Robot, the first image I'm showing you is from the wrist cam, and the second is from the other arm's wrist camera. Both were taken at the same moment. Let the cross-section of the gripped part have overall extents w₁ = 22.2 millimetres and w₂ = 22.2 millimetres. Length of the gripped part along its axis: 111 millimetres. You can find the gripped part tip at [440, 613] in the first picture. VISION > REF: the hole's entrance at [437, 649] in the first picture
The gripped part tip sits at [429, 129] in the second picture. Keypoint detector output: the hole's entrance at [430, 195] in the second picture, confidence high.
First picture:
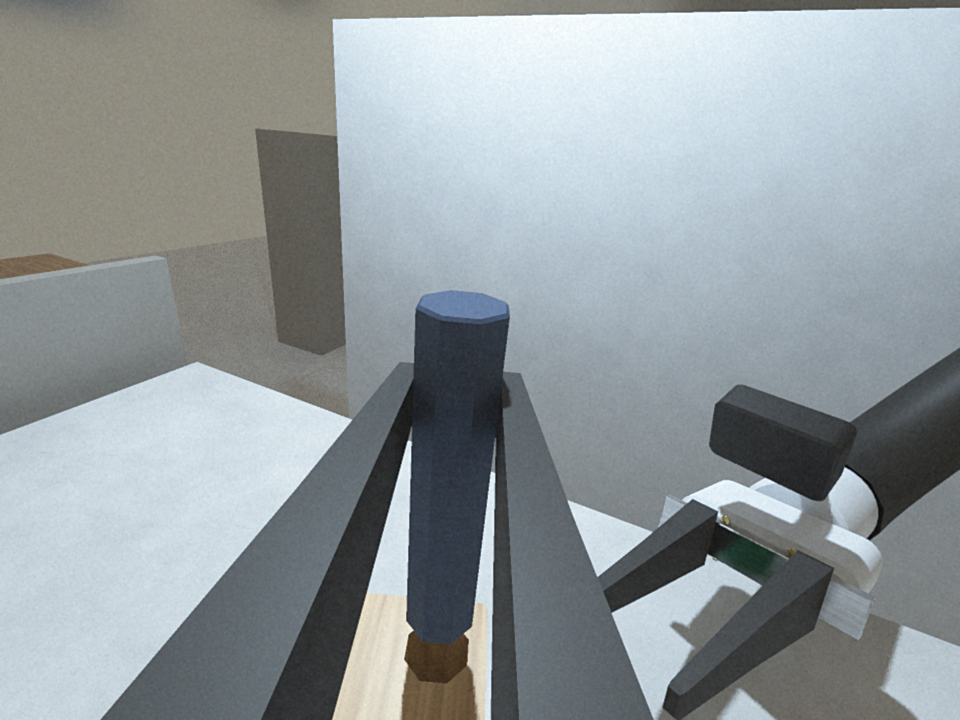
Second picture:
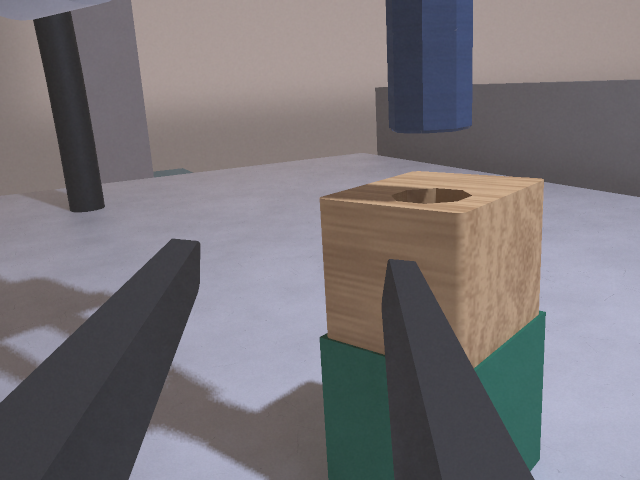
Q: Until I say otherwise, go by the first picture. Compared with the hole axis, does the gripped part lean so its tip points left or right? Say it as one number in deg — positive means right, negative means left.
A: 0
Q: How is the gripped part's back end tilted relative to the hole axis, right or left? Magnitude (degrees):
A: 0°
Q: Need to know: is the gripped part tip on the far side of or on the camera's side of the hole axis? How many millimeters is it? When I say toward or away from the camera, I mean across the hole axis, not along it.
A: 0.0 mm
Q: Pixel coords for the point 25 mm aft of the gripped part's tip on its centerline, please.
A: [444, 560]
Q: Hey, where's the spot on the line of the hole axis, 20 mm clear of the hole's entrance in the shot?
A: [439, 612]
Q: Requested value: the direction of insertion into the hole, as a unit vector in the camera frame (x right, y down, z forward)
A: [-0.09, 0.90, 0.42]
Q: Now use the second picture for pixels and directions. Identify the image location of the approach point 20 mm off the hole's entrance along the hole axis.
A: [429, 127]
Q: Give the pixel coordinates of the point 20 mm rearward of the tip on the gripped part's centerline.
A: [428, 58]
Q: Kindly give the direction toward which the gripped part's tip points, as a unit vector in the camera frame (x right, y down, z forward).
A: [0.06, 0.96, 0.26]
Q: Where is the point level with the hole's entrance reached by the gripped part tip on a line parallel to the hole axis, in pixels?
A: [430, 195]
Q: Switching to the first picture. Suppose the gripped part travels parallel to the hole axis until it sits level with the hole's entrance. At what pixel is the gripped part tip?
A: [437, 649]
